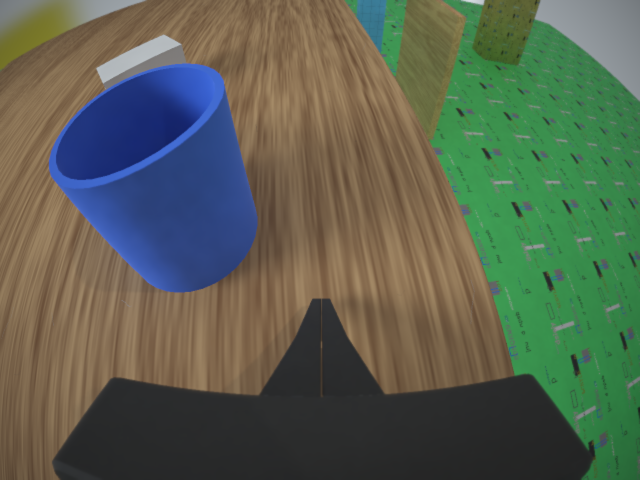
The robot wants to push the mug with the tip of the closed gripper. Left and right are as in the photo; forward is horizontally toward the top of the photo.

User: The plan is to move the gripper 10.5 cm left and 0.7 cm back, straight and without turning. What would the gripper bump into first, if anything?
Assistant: Nothing

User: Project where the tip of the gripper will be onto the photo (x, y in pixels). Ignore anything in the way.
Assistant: (107, 305)
